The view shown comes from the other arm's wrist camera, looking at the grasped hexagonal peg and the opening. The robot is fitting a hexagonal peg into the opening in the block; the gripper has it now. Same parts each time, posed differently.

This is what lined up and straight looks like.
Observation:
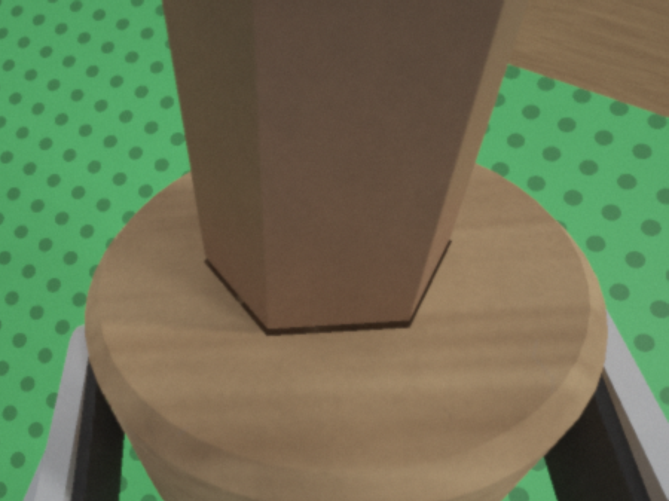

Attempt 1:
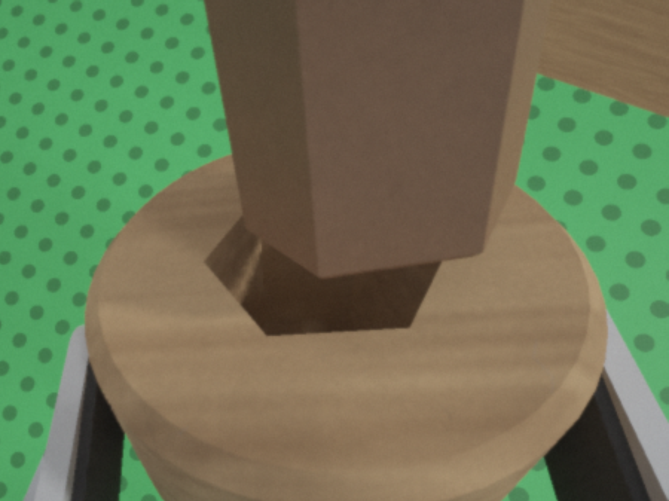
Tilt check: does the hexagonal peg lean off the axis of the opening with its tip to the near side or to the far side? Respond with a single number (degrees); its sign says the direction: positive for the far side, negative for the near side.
-9
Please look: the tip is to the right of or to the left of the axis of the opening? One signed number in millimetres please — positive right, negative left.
5
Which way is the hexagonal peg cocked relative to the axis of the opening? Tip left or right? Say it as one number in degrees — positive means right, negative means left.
8
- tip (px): (373, 212)

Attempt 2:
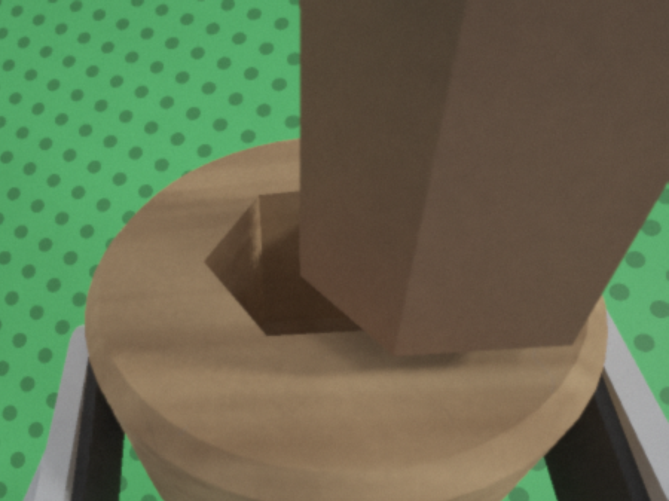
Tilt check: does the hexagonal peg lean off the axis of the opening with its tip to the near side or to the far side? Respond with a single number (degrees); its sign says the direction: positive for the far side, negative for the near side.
-4
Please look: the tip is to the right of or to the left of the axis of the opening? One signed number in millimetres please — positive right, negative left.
12
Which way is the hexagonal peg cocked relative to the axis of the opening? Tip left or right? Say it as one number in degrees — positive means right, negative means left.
2
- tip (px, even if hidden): (439, 268)

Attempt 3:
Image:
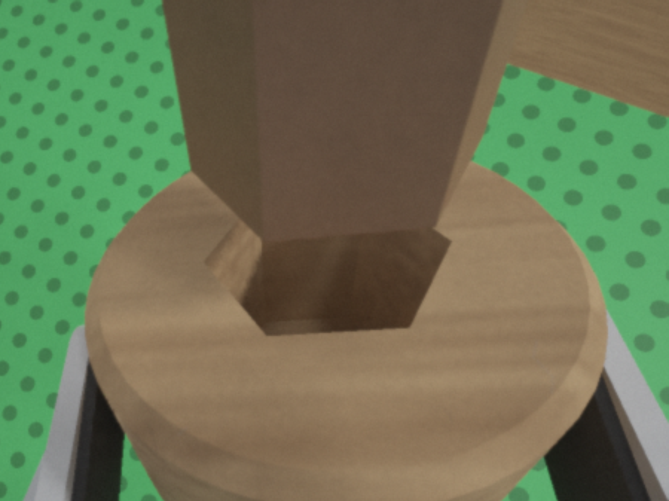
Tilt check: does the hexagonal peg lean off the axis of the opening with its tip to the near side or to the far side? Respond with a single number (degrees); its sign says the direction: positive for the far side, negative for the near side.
0
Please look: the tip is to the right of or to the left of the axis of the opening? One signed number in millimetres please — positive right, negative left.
0
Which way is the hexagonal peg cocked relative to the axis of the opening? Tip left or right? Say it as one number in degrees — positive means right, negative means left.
0
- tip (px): (329, 161)

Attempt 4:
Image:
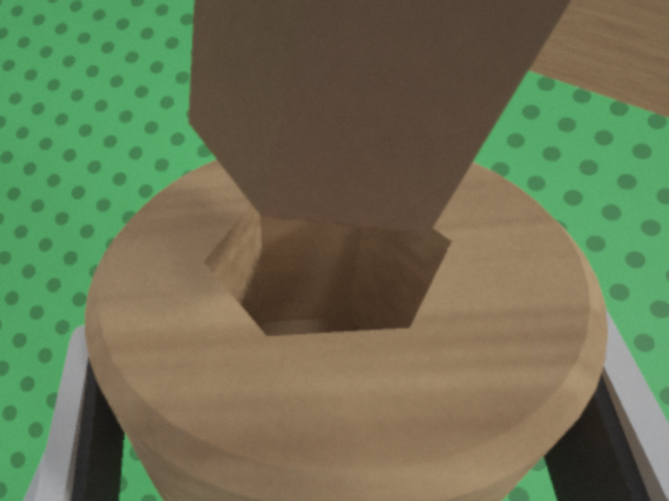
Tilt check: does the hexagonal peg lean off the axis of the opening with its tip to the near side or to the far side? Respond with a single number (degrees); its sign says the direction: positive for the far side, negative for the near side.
2
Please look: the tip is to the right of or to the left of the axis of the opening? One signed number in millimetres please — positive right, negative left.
0
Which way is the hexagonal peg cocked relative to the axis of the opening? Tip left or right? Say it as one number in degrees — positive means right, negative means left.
-12
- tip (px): (331, 144)

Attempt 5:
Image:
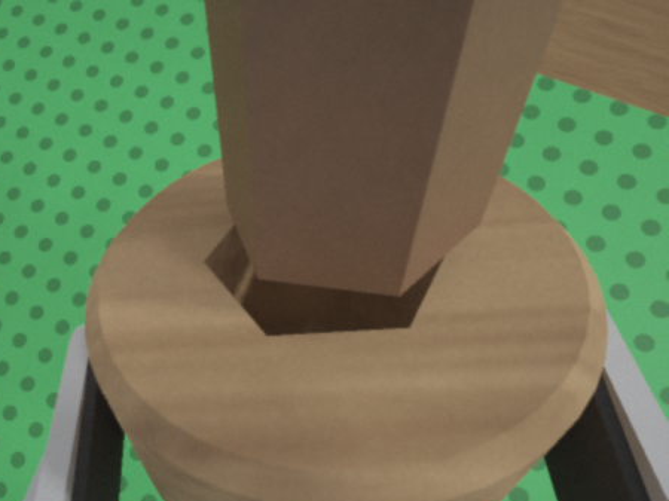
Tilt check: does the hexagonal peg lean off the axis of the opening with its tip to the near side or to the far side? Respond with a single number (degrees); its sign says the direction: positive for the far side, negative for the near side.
-1
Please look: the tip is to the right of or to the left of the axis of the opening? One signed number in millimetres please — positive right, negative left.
2
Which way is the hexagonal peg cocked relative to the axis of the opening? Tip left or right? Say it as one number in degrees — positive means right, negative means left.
0
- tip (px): (343, 218)

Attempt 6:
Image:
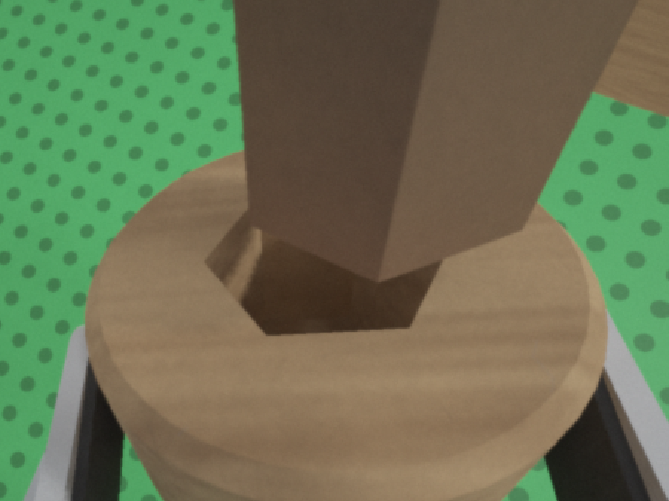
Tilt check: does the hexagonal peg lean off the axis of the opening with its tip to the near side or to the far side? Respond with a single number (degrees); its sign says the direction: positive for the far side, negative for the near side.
2
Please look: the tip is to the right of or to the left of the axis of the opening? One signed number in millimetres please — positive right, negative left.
5
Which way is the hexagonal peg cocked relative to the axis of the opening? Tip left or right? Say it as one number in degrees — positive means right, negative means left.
0
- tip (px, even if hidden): (376, 187)

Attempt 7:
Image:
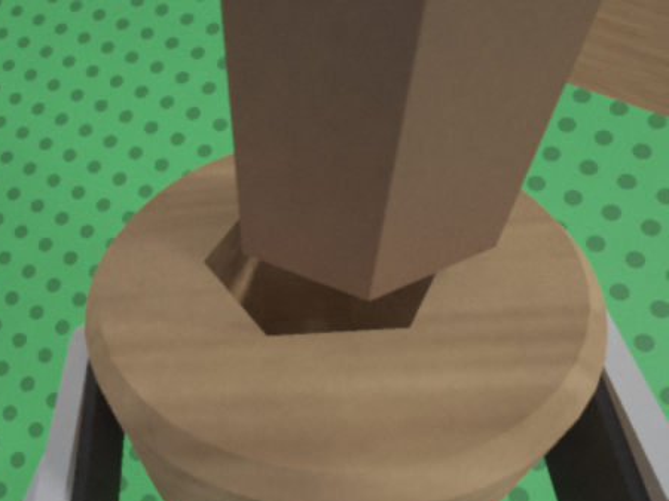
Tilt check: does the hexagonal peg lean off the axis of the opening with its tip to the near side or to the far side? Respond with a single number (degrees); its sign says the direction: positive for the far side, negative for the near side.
0
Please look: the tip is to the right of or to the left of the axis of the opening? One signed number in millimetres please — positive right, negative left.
3
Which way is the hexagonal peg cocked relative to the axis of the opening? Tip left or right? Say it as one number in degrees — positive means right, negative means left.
0
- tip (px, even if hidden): (357, 212)
